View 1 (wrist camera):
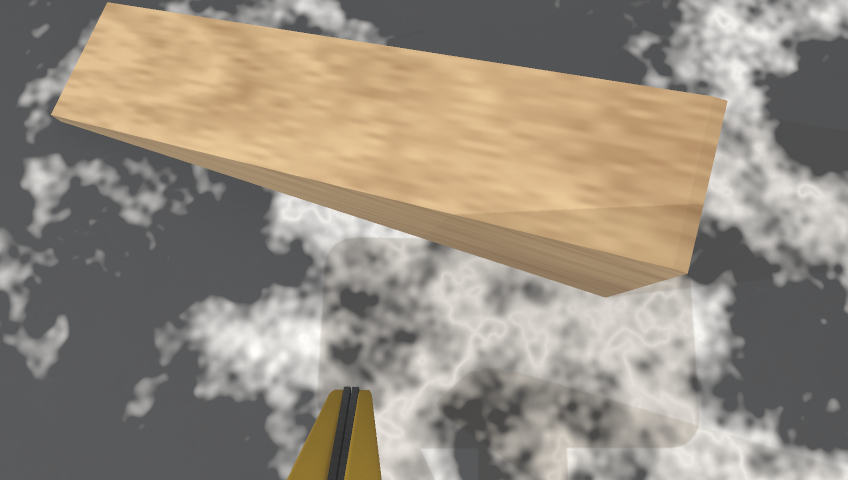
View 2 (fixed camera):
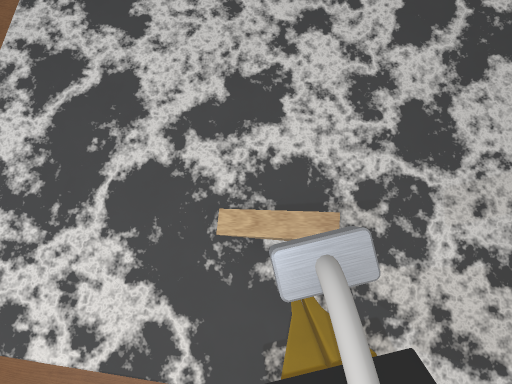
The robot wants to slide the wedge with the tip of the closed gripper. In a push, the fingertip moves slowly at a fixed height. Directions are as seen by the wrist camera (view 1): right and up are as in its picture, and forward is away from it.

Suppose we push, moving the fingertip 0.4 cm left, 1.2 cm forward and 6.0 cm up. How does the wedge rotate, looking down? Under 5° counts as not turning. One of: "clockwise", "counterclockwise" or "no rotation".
clockwise
